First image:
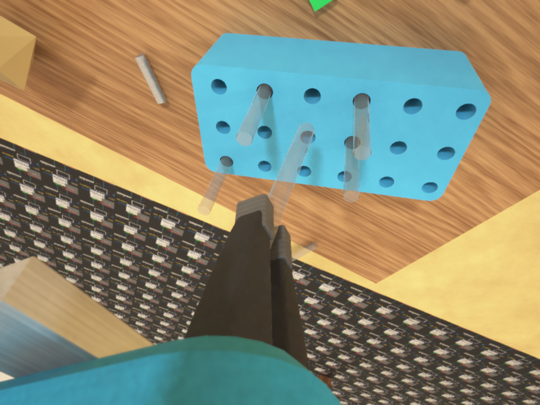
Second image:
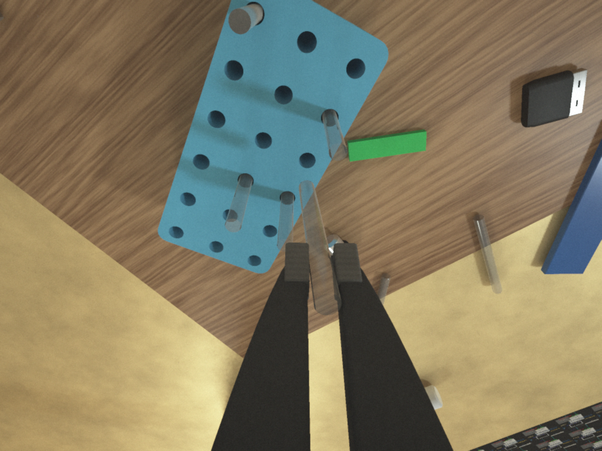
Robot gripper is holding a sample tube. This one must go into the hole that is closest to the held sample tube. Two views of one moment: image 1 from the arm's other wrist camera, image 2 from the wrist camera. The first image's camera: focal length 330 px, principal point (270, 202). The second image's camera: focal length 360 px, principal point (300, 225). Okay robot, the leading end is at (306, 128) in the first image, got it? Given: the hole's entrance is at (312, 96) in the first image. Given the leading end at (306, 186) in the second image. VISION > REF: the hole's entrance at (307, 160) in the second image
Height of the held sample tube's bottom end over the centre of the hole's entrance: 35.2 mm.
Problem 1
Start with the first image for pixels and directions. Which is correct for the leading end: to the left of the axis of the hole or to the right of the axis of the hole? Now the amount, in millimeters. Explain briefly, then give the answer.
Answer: Leading end at (306, 128), hole at (312, 96)
Gap along the axis ≈ 35.2 mm
Pushed straight in, it lands at (313, 97)
Its miss has a component of 1.3 px right
Scale that way ≈ 1.65 px/mm
Offset = 1.3 / 1.65 = 0.8 mm
Answer: Right, 0.8 mm

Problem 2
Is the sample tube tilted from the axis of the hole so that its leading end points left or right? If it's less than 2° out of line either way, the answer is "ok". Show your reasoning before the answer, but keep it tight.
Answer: Leading end at (306, 128)
50 mm back along its center line: (282, 189)
If it were straight, that would be at (294, 191)
The difference has a component of 12.1 px left
At about 2.34 px/mm, that's 12.1 / 2.34 = 5.2 mm
Its tail end leans asin(5.2 / 50) = 6° that way, so its leading end points right
Answer: Right

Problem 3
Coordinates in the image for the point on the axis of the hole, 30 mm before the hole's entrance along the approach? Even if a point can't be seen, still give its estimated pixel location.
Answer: (306, 122)

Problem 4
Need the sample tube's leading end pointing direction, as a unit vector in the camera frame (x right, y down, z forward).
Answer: [0.29, -0.67, 0.68]

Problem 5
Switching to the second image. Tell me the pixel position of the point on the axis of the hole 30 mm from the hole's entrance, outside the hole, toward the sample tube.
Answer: (308, 182)

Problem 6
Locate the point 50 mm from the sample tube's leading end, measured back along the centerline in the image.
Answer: (314, 232)

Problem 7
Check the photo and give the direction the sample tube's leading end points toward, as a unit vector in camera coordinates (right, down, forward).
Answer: [-0.05, -0.47, 0.88]

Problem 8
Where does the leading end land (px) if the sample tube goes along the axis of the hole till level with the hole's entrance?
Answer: (305, 160)
